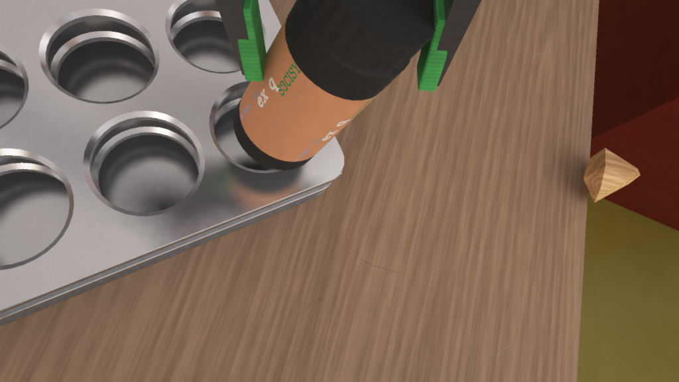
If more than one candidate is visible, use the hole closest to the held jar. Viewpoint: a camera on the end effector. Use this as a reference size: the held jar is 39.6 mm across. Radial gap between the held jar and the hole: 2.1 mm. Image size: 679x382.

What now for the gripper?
Swing the held jar's back end 8 deg left and 7 deg toward the camera, pivoting on its leading end. Move the held jar 6.9 mm left and 6.1 mm away from the camera. Then slide it straight in.
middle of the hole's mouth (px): (261, 125)
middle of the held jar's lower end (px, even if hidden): (275, 130)
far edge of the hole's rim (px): (276, 88)
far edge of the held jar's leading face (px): (286, 100)
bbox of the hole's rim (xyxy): [213, 84, 306, 169]
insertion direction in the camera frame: [-0.31, 0.28, 0.91]
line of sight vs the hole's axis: 26 deg
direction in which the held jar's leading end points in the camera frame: [-0.47, 0.34, 0.82]
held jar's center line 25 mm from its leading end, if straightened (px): (287, 105)
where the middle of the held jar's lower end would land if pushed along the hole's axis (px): (271, 141)
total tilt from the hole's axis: 11 deg
